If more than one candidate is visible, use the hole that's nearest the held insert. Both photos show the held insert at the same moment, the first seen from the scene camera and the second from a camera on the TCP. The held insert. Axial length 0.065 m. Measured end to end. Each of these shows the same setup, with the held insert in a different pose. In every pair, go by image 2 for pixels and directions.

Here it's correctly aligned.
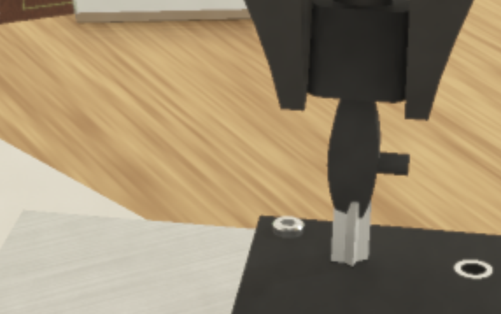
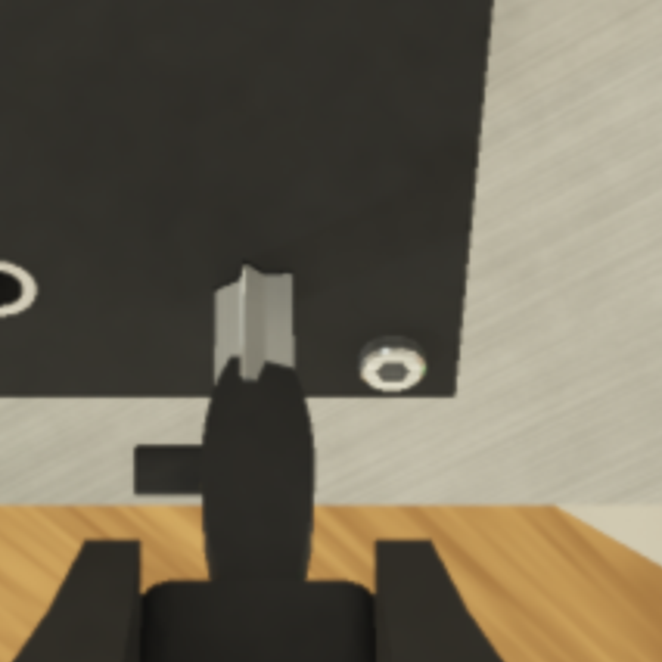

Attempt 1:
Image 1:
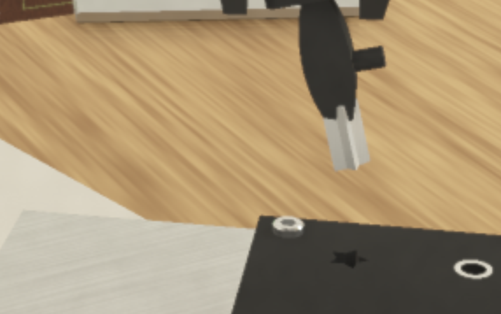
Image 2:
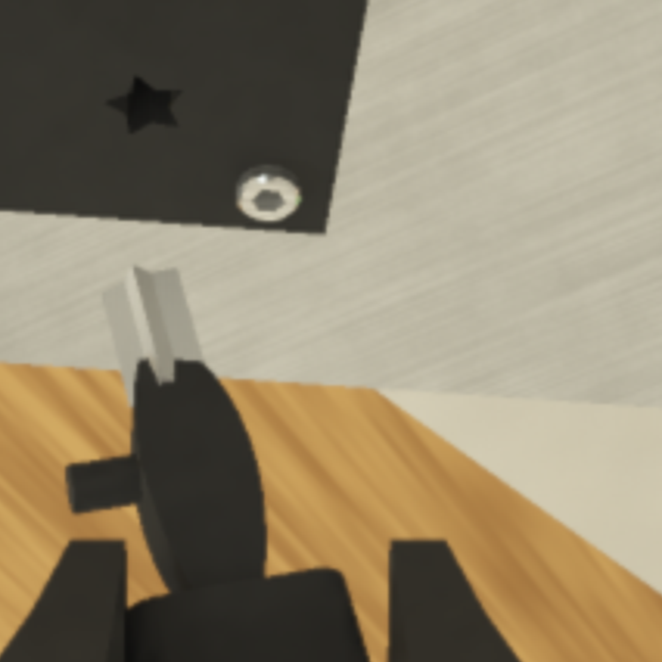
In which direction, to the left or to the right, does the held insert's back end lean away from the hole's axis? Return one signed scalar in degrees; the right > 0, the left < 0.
14

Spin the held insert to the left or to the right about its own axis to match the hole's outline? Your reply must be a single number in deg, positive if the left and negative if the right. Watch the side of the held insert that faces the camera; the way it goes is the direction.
-2

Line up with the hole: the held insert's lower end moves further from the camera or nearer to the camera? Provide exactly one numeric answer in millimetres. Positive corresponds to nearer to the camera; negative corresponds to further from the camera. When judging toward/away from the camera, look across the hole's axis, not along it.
6.0
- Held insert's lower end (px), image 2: [142, 287]
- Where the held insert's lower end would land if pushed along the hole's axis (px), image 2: [149, 160]
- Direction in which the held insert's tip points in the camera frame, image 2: [-0.24, -0.66, 0.71]

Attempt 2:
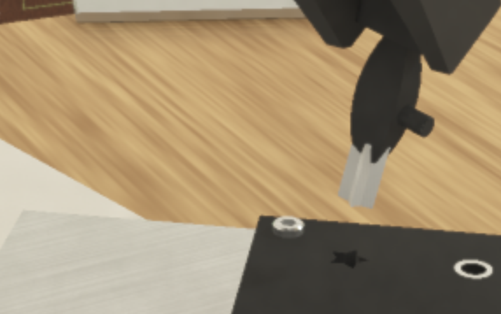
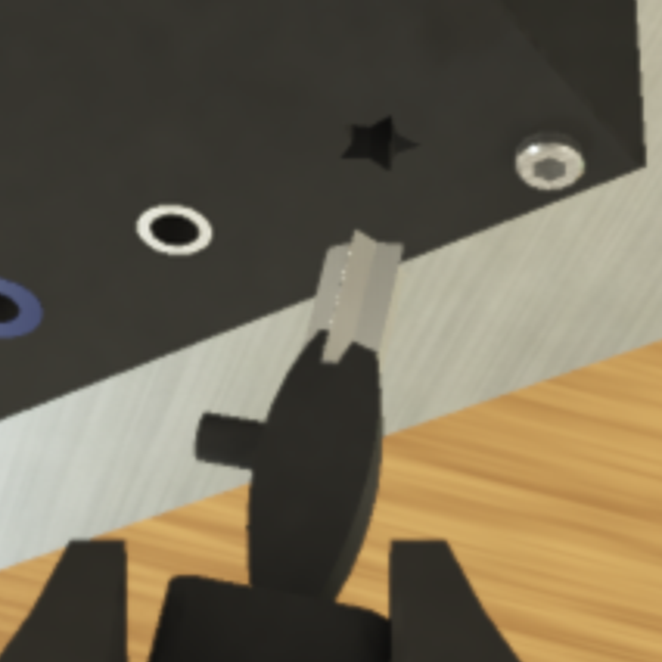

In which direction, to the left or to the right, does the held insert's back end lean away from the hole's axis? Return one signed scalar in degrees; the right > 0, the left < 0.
-9

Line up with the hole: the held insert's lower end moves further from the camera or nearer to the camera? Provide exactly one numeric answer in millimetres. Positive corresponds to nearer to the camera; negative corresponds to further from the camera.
1.4
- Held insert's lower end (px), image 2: [370, 253]
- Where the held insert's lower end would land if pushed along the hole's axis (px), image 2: [376, 155]
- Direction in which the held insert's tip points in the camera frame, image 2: [0.23, -0.76, 0.60]

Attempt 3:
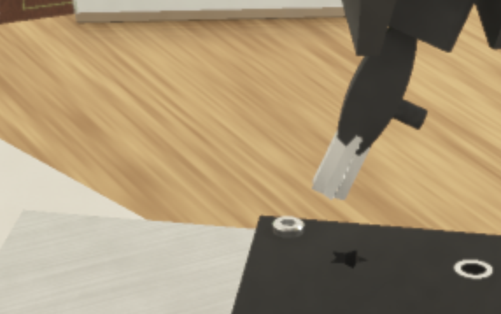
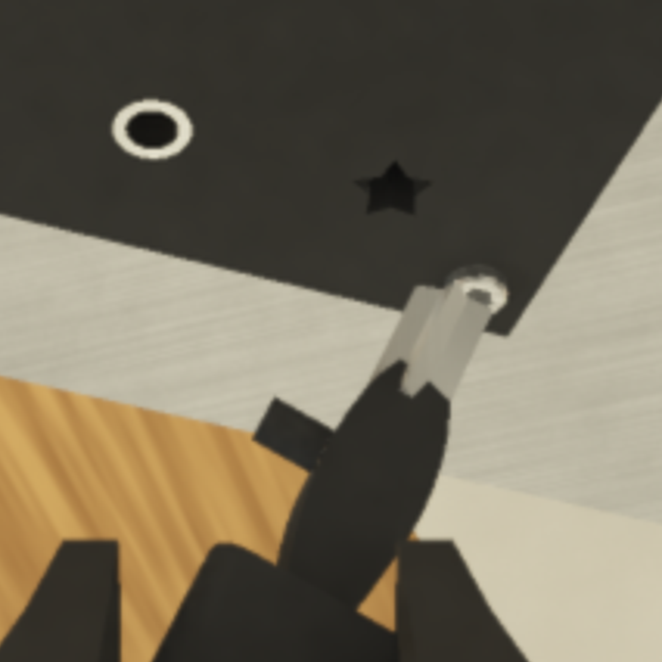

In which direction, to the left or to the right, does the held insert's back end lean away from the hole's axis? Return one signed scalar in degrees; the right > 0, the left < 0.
-24

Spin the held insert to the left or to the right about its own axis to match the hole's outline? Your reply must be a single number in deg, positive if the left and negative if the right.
-2

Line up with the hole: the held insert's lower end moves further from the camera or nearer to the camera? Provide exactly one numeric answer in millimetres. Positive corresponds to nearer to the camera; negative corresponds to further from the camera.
0.8
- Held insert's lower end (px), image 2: [454, 305]
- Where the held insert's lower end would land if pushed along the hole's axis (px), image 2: [444, 194]
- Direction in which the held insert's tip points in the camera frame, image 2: [0.41, -0.62, 0.67]

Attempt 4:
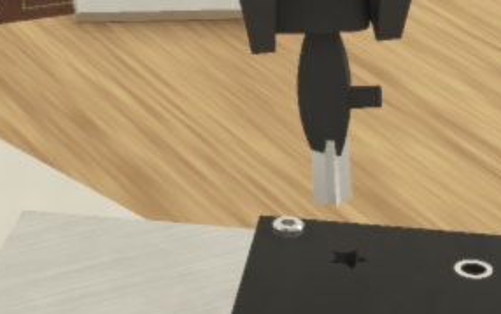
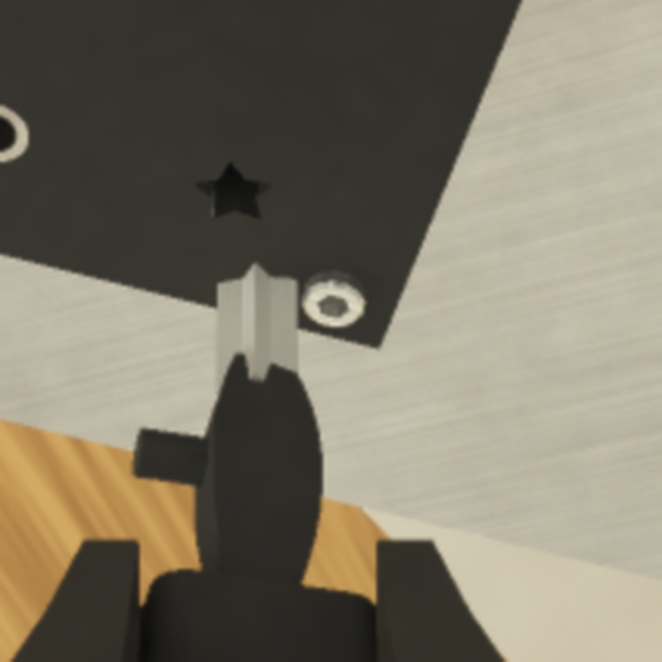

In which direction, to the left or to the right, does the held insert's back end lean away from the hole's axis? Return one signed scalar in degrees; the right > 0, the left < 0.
6

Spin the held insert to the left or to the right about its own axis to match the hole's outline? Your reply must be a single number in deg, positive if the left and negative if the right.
0

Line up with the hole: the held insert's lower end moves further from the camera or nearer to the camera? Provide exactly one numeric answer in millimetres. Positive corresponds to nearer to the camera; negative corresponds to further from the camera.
0.1
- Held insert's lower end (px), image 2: [258, 289]
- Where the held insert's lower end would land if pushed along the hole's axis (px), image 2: [270, 200]
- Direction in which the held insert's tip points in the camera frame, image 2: [0.00, -0.65, 0.76]

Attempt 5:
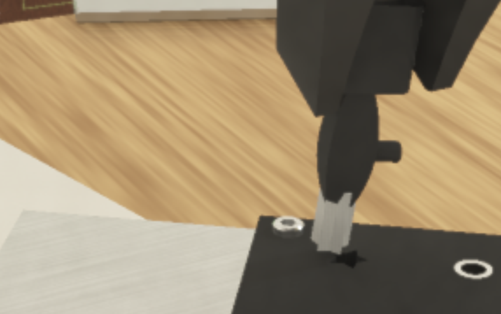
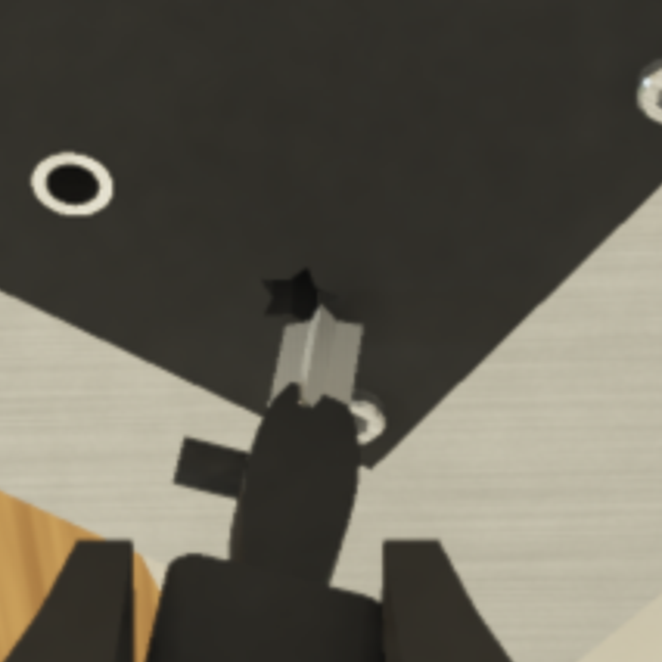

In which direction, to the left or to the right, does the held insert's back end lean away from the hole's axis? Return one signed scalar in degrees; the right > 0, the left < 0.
-5

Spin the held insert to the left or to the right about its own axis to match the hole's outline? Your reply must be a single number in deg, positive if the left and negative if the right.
-22

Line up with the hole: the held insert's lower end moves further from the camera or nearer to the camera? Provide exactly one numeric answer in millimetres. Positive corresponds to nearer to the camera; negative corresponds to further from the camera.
2.1
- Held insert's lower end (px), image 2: [325, 334]
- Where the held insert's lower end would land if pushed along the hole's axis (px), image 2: [326, 318]
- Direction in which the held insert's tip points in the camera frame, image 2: [0.15, -0.52, 0.84]
